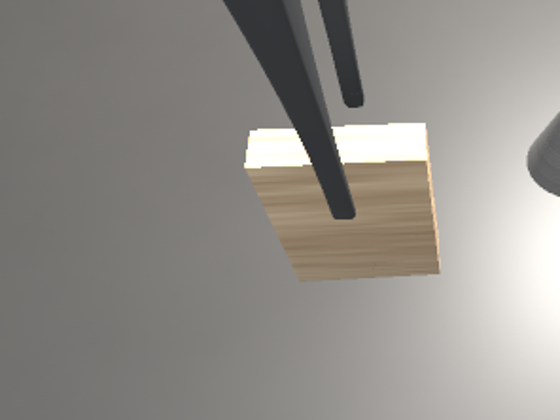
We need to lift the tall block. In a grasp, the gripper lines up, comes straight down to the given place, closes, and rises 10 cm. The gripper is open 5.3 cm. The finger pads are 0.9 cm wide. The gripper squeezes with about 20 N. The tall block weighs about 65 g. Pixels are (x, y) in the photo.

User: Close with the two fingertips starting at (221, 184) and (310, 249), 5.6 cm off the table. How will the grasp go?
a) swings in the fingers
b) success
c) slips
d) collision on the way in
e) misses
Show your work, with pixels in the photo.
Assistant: Way in: clear.
The fingers overlap it by 2.9 cm from their tips.
They meet a corner or a slope.
That's too steep for friction to hold.
Answer: c
